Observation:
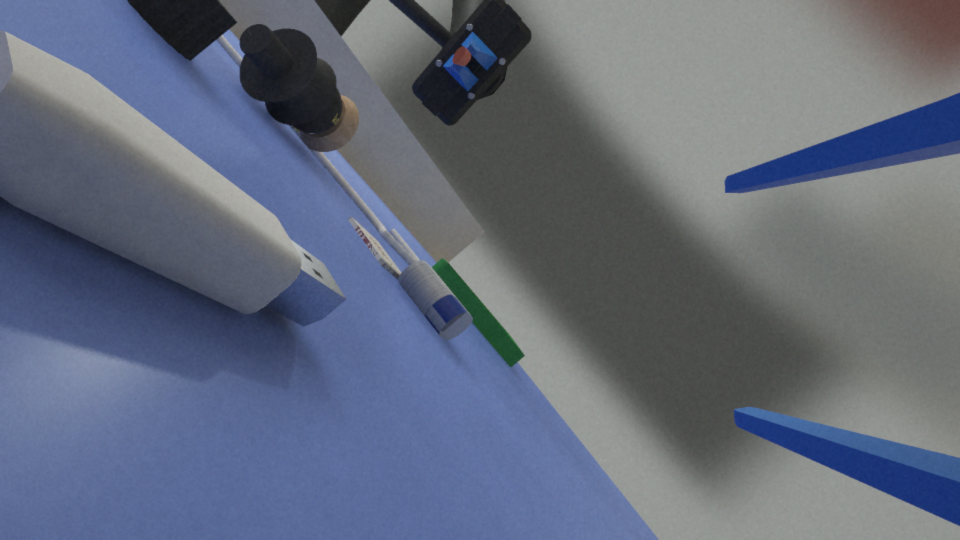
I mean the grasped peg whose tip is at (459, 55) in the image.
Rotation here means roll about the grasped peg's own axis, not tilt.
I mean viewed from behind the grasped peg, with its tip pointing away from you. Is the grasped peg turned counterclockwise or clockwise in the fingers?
Clockwise
